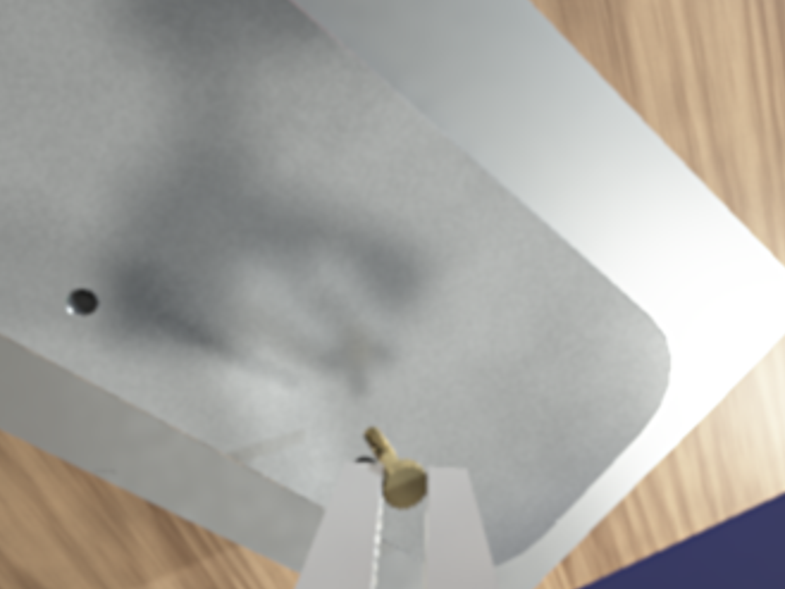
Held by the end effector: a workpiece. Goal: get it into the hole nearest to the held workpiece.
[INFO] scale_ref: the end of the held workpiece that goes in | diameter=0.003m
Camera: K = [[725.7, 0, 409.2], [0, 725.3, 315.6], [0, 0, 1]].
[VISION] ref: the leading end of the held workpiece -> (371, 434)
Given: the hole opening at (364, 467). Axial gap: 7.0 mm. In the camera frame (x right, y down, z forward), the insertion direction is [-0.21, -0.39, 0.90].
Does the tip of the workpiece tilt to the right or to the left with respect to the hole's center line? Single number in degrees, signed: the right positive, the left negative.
-8
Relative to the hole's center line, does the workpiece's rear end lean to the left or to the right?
right
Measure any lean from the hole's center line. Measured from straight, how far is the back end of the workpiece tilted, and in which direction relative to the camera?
3°, toward the camera
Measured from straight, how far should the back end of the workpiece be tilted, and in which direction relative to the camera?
3°, away from the camera
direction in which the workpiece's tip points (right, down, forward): [-0.33, -0.30, 0.90]
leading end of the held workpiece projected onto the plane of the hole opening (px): (365, 412)
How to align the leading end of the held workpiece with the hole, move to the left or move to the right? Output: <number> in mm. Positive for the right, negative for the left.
-2.8
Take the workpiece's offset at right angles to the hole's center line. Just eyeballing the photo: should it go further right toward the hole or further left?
It should go further left.
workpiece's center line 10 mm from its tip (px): (390, 462)
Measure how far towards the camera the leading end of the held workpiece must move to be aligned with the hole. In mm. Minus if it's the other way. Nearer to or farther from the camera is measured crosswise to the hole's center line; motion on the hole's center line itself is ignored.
-11.1
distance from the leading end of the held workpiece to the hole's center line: 11.4 mm
